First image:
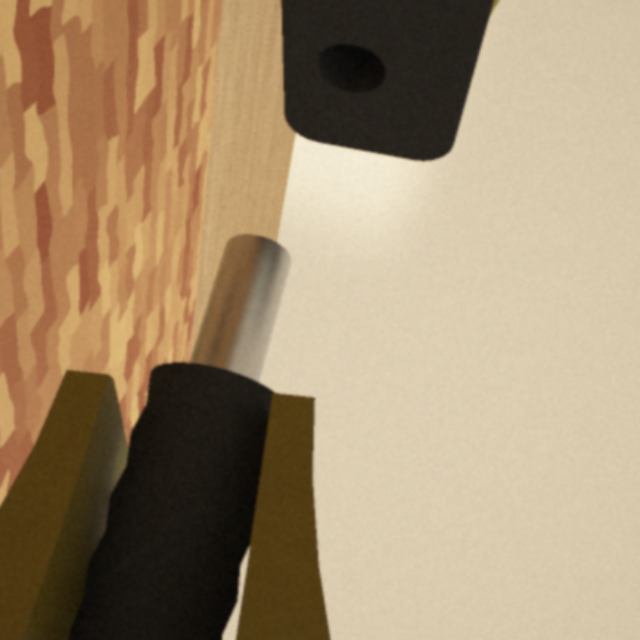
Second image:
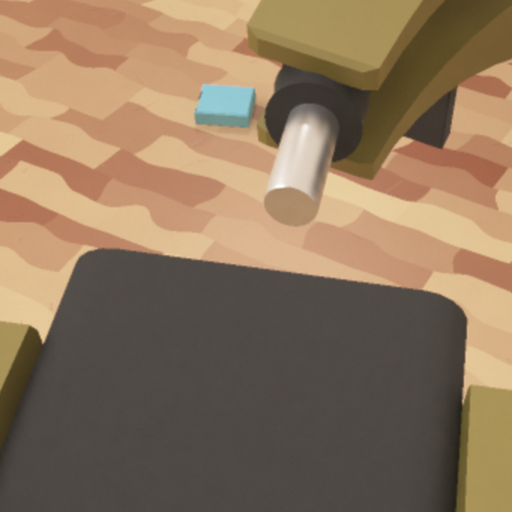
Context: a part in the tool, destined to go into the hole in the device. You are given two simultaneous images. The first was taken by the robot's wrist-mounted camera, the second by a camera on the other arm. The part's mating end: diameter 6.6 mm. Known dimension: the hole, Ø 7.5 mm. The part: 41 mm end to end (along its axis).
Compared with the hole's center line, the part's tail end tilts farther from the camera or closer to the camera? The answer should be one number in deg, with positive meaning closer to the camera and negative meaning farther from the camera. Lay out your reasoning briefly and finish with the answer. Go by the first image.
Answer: Tip at (259, 252)
30 mm back along its center line: (171, 556)
If it were straight, that would be at (179, 560)
The difference has a component of 1.4 px closer to the camera
At about 1.46 px/mm, that's 1.4 / 1.46 = 1.0 mm
Its tail end leans asin(1.0 / 30) = 2° that way, so its tip points farther from the camera
Final answer: 2
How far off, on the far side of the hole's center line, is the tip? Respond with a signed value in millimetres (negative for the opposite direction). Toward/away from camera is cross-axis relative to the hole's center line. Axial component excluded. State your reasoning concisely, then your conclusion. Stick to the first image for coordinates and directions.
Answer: The first image: tip at (259, 252), hole at (351, 69)
The second image: tip at (290, 207), hole at (241, 349)
Let g be the gap along the axis, d the offset away from the first image's camera, and s the offset to the right in the first image
s ≈ -4.6 mm
In the first image it looks 18.3 mm out along the axis: 0.77 g + 0.63 d + 0.02 s = 18.3
In the second image it looks 1.6 mm across the axis (right is positive): -0.95 d - 0.3 s = 1.6
Solving: g = 24.1 mm, d = -0.2 mm
Final answer: -0.2
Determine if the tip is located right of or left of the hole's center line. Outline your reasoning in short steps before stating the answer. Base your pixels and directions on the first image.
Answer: Tip at (259, 252), hole at (351, 69)
Gap along the axis ≈ 24.0 mm
Pushed straight in, it lands at (310, 56)
Its miss has a component of 43.0 px left
Scale that way ≈ 9.42 px/mm
Offset = 43.0 / 9.42 = 4.6 mm
Final answer: left
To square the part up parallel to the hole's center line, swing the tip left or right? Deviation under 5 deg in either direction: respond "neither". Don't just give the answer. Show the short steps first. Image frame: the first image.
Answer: Tip at (259, 252)
30 mm back along its center line: (171, 556)
If it were straight, that would be at (179, 560)
The difference has a component of 8.5 px left
At about 12.0 px/mm, that's 8.5 / 12.0 = 0.7 mm
Its tail end leans asin(0.7 / 30) = 1° that way, so its tip points right
Final answer: neither
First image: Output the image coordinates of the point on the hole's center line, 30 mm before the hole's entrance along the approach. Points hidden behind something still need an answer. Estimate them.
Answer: (291, 319)
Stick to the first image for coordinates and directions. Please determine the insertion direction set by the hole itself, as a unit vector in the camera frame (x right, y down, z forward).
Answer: [0.20, -0.91, 0.35]
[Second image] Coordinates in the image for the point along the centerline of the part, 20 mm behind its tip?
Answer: (320, 100)
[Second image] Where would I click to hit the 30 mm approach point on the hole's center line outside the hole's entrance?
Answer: (291, 142)
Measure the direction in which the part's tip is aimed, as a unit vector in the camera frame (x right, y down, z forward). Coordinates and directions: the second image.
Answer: [-0.14, 0.80, -0.59]
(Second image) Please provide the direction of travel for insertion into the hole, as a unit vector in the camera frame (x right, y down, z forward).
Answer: [-0.11, 0.81, -0.57]
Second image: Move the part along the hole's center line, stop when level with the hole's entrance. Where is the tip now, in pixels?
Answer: (251, 375)
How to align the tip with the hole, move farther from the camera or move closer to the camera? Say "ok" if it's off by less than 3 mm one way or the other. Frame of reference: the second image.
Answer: closer
